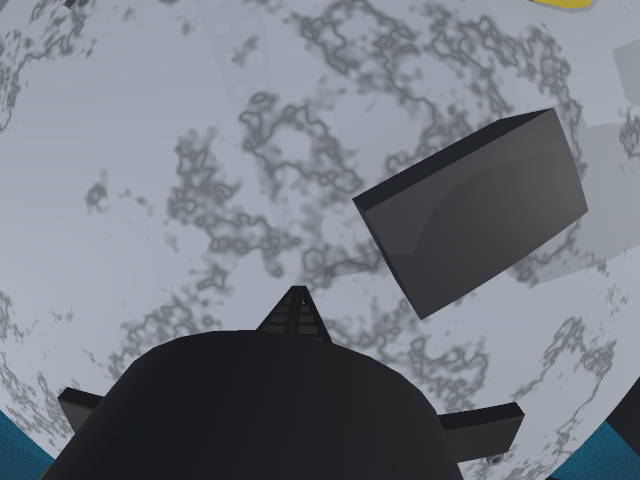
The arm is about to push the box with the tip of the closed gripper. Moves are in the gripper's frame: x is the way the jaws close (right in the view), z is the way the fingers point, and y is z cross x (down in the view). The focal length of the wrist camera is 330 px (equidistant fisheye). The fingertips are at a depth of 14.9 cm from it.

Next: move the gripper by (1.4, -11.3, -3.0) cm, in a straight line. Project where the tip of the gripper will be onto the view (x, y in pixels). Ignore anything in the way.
(332, 7)

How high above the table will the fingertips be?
4.7 cm

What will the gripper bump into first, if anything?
Nothing
